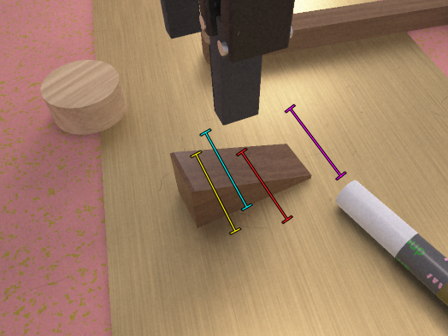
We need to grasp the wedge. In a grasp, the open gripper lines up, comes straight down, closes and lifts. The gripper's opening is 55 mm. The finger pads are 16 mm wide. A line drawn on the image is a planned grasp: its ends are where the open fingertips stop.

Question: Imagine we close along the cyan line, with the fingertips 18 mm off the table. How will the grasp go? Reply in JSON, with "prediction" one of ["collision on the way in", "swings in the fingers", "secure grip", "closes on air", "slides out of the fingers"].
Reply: {"prediction": "secure grip"}
